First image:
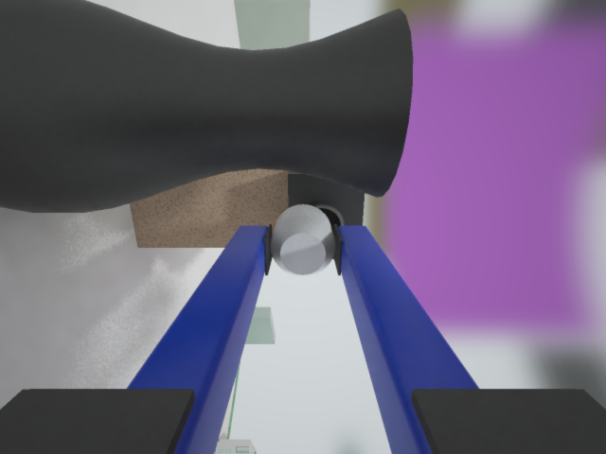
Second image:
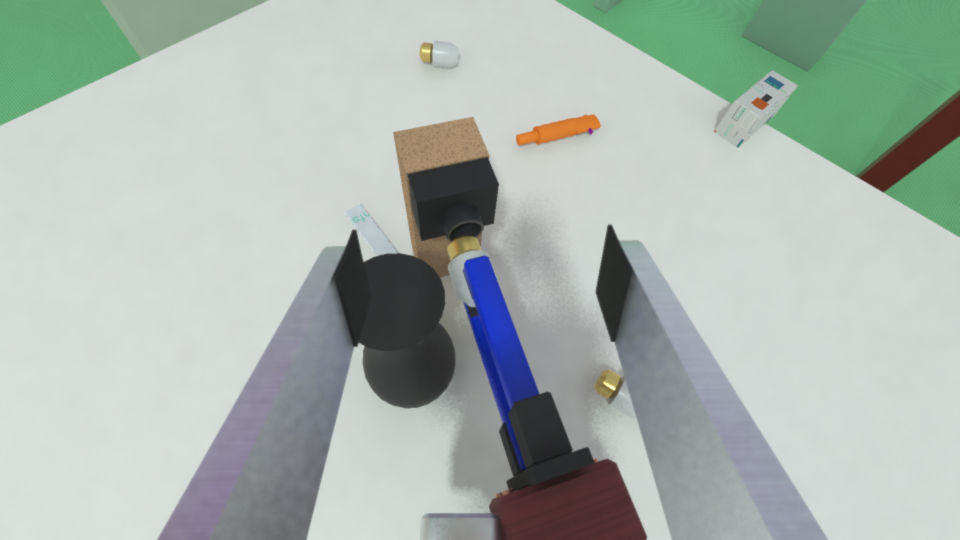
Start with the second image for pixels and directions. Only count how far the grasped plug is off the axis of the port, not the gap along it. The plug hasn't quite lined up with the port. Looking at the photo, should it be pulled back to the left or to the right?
It should be pulled back to the right.
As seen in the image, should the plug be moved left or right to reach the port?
Right
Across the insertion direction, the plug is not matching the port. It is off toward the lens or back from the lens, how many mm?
Back from the lens, 8 mm.
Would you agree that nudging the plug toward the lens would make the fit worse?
No
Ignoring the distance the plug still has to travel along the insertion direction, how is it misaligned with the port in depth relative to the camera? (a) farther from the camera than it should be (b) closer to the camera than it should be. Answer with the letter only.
a
